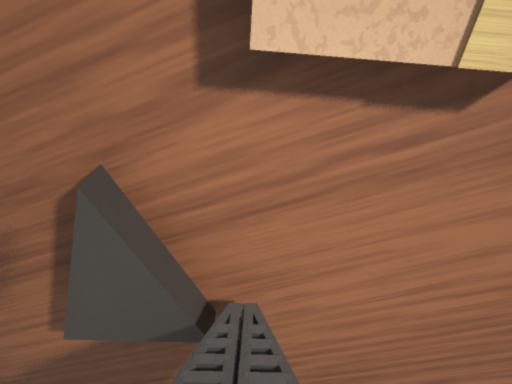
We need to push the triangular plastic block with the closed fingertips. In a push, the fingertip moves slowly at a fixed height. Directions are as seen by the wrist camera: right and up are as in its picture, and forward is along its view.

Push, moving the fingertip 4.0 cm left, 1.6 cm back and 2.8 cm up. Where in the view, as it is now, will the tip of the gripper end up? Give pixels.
(125, 247)

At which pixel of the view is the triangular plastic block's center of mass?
(128, 286)

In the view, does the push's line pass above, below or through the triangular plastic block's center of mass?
Above it

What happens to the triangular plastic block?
It slides, and turns counterclockwise by about 15° (seen from above).

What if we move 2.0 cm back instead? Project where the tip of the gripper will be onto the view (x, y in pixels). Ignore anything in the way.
(241, 333)
